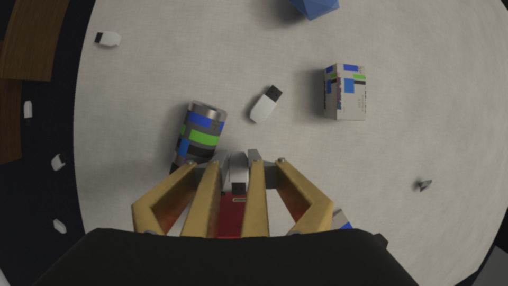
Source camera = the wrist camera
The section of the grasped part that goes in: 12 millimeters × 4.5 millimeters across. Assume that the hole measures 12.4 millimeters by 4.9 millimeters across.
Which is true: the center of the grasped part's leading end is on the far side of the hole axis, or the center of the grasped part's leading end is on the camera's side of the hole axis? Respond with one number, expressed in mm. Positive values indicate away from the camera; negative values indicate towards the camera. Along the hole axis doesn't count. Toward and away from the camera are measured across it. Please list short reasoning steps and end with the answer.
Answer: Tip at (239, 194), hole at (241, 199)
Gap along the axis ≈ 6.3 mm
Pushed straight in, it lands at (239, 200)
Its miss has a component of 0.9 px towards the camera
Scale that way ≈ 0.49 px/mm
Offset = 0.9 / 0.49 = 1.8 mm
Answer: -1.8

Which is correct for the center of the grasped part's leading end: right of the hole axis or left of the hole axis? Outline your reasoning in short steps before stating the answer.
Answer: Tip at (239, 194), hole at (241, 199)
Gap along the axis ≈ 6.3 mm
Pushed straight in, it lands at (239, 200)
Its miss has a component of 1.8 px left
Scale that way ≈ 1.15 px/mm
Offset = 1.8 / 1.15 = 1.6 mm
Answer: left

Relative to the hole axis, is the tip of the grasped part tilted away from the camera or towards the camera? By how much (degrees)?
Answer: towards, 2 deg
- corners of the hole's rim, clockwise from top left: (234, 198), (248, 198), (248, 200), (233, 201)
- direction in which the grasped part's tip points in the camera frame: [0.01, 0.99, 0.12]
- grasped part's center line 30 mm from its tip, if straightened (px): (237, 160)
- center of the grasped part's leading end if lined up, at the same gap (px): (240, 193)
